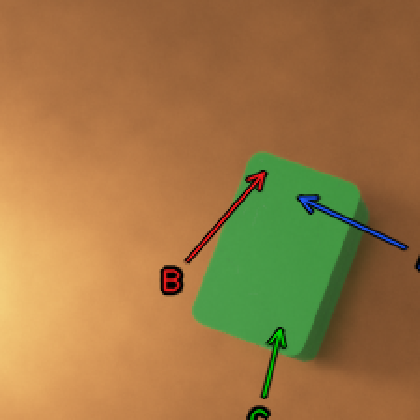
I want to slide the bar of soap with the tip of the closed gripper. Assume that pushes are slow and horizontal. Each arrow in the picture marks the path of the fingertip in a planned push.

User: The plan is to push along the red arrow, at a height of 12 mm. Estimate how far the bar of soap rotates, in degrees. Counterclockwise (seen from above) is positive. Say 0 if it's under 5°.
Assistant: -11
